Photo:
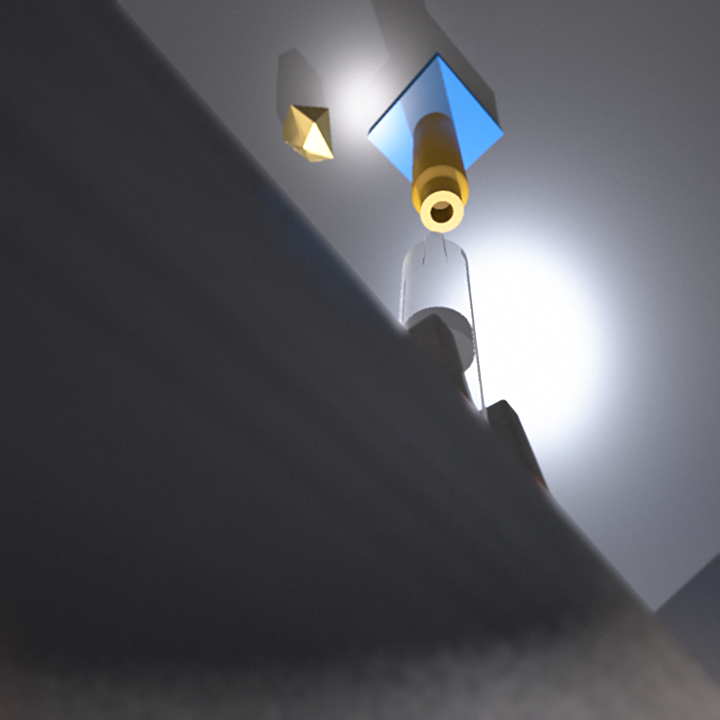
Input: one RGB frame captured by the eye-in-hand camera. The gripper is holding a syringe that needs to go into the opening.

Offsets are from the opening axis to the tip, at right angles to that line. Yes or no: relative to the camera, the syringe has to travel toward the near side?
No
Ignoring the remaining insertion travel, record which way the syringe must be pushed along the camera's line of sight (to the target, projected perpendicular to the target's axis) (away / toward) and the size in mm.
Away, 2.0 mm
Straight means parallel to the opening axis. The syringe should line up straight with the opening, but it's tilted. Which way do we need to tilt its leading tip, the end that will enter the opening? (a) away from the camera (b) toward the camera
a
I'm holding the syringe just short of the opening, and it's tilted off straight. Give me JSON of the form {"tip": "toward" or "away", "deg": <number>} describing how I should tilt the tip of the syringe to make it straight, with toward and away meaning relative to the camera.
{"tip": "away", "deg": 3}
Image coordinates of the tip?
[434, 238]
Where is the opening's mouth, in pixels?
[441, 212]
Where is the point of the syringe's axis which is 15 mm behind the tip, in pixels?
[435, 271]
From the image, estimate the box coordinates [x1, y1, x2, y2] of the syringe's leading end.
[425, 230, 443, 247]
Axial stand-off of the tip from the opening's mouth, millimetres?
20.6 mm
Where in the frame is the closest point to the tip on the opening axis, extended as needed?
[445, 245]
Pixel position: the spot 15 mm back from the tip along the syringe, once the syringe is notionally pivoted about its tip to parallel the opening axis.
[436, 268]
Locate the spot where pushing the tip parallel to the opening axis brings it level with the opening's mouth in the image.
[432, 206]
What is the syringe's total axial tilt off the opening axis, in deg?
3
